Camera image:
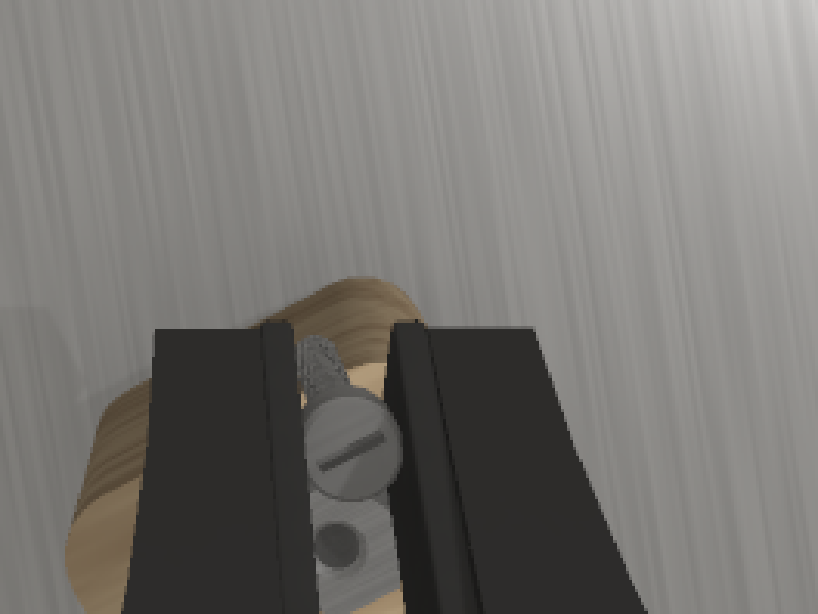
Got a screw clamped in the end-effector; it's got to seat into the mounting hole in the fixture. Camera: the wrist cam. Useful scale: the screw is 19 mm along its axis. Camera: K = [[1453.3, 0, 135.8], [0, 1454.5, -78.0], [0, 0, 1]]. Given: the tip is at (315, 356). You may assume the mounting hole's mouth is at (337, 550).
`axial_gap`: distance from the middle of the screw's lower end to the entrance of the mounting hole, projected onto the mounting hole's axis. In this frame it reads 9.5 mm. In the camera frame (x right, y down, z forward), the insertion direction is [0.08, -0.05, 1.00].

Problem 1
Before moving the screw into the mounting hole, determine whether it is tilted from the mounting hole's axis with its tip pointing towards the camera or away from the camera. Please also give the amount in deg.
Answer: away, 4 deg

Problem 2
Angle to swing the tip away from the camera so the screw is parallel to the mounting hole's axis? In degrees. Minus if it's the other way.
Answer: -4

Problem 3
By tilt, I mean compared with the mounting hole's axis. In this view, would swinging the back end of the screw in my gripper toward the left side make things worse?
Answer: No

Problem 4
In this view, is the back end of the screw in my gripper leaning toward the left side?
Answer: No

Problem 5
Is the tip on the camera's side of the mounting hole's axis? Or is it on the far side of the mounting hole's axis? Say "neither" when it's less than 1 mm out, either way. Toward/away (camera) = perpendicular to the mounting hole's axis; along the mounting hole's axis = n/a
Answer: camera's side

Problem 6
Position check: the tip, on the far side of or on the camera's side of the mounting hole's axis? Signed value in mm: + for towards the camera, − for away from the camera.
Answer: +18.0
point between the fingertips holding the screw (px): (336, 371)
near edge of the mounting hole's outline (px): (334, 527)
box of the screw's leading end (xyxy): [292, 333, 337, 378]
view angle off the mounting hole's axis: 26 deg
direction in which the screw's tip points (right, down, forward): [0.02, 0.03, 1.00]
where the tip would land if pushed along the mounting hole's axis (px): (309, 310)
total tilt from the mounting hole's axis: 6 deg
